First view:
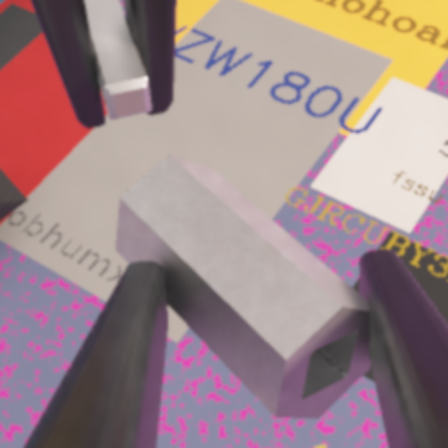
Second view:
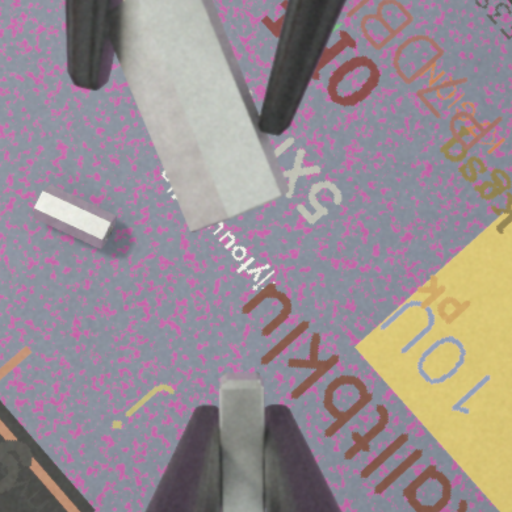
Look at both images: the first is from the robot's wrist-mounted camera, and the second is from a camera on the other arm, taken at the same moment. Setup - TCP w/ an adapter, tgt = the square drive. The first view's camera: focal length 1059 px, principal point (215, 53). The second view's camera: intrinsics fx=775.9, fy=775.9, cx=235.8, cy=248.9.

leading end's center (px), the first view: (162, 206)
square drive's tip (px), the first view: (129, 102)
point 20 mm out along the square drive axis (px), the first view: (159, 194)
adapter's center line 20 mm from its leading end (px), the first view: (262, 301)
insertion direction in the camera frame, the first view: [-0.25, -0.55, 0.79]
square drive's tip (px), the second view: (241, 376)
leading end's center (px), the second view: (241, 211)
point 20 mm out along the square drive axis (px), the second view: (240, 238)
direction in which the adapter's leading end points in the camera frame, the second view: [0.38, 0.92, 0.08]
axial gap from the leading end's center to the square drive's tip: 23.8 mm
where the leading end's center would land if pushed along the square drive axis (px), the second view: (243, 378)
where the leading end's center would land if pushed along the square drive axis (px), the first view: (126, 95)
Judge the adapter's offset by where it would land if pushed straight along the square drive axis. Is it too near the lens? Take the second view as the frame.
Yes
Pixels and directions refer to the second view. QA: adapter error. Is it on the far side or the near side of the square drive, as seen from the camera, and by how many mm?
Near side, 1.4 mm
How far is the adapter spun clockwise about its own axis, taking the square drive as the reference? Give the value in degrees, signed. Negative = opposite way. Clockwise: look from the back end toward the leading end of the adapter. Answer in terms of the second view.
13
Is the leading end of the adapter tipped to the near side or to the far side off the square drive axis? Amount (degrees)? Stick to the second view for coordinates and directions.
far side, 1 deg
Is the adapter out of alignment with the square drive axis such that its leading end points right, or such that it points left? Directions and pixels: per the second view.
right
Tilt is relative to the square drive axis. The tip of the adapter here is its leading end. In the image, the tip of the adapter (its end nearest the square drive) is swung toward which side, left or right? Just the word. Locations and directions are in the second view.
right
